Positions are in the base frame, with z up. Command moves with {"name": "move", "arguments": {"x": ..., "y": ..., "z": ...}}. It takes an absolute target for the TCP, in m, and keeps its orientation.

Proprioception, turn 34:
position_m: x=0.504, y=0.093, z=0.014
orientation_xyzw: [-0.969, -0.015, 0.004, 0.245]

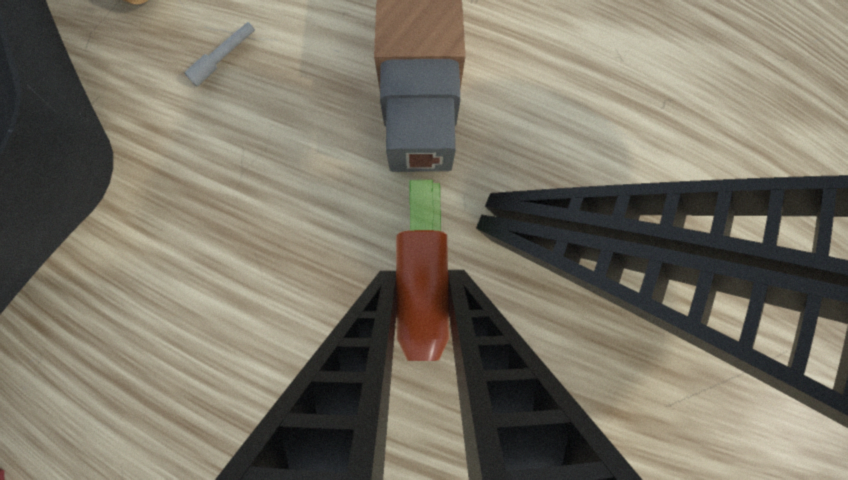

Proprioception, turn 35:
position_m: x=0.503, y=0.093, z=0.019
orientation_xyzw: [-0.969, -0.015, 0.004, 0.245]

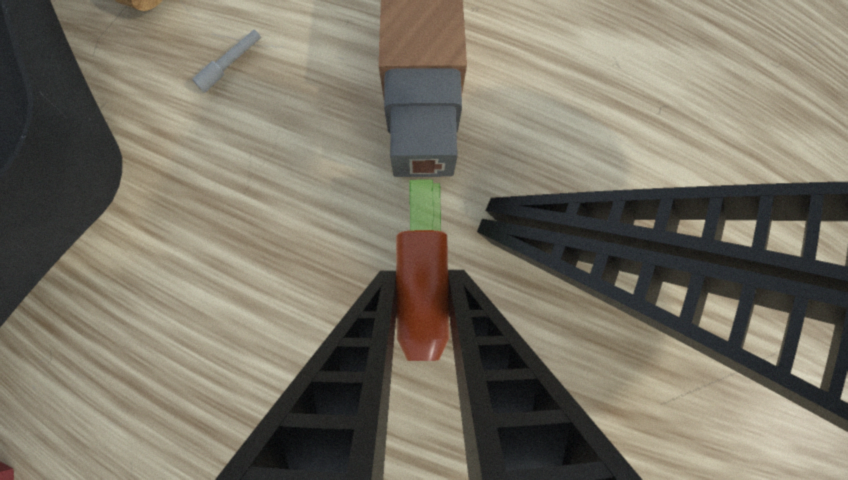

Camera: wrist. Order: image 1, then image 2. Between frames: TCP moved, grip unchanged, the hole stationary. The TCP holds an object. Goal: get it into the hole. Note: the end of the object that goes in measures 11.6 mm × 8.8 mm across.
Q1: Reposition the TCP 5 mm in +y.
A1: {"name": "move", "arguments": {"x": 0.503, "y": 0.098, "z": 0.019}}
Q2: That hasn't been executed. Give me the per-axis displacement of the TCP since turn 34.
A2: x=-0.001, y=0.000, z=0.005
